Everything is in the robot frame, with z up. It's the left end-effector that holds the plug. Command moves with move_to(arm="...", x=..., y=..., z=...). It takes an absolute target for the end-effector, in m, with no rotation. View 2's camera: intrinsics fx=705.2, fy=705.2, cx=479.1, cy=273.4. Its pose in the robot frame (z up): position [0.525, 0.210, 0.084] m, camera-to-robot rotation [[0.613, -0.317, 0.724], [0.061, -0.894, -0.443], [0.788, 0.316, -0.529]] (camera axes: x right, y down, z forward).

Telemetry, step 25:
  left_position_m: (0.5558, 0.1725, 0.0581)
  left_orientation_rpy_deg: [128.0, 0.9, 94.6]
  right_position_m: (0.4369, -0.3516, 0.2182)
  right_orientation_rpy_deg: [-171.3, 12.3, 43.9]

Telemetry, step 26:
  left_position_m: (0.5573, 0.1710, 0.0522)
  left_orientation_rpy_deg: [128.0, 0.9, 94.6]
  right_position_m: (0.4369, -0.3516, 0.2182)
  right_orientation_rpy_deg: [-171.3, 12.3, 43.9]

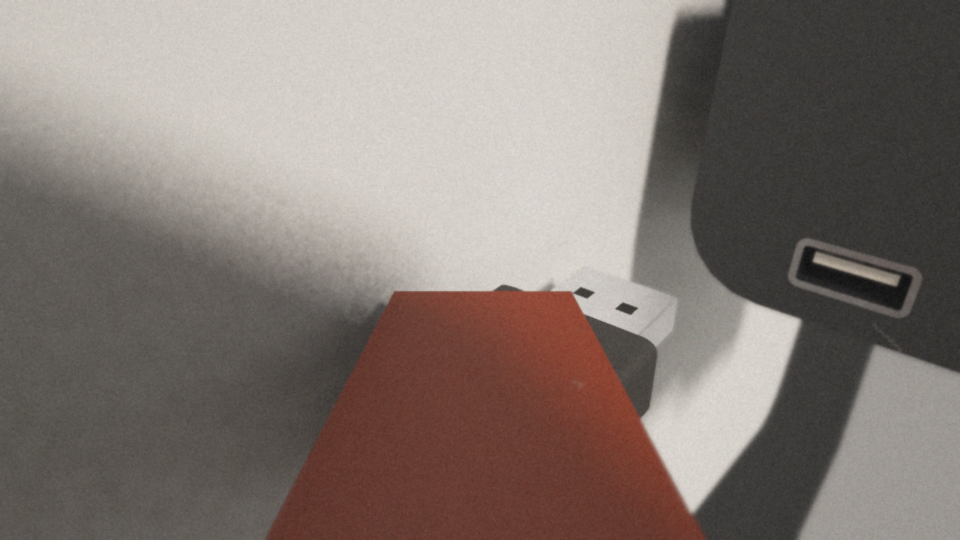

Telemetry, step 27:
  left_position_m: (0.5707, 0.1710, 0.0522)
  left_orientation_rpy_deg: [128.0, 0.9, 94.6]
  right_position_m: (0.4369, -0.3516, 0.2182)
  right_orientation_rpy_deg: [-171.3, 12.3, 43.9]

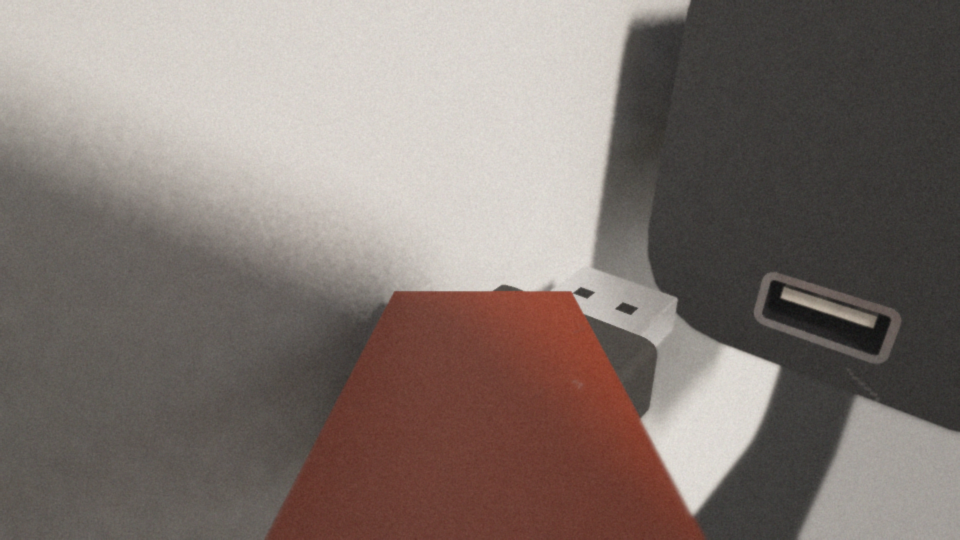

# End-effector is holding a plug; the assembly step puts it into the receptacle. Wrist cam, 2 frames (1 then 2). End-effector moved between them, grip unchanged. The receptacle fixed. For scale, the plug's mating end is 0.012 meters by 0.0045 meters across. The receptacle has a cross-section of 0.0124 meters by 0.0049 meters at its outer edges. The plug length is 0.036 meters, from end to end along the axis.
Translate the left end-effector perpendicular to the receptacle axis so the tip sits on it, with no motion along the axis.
move_to(arm="left", x=0.5707, y=0.1727, z=0.0714)

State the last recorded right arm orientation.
[-171.3, 12.3, 43.9]

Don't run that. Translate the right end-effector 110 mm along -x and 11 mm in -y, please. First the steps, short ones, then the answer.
Now at (0.4369, -0.3516, 0.2182)
Move by (-0.1100, -0.0110, 0.0000)
x: 0.4369 - 0.1100 = 0.3269
y: -0.3516 - 0.0110 = -0.3626
z: 0.2182 + 0.0000 = 0.2182
So: move_to(arm="right", x=0.3269, y=-0.3626, z=0.2182)

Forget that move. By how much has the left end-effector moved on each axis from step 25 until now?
(0.0149, -0.0015, -0.0059)
